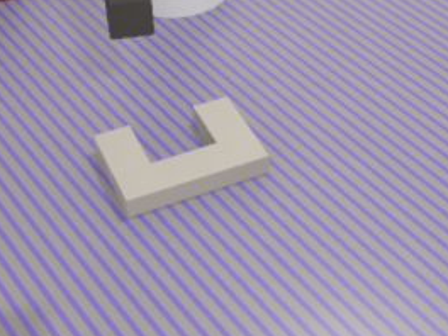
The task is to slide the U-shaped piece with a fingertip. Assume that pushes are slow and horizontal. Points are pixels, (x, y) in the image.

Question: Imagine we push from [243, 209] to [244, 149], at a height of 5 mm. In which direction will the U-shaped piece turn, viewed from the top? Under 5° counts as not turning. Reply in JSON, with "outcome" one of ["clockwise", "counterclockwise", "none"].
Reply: {"outcome": "counterclockwise"}
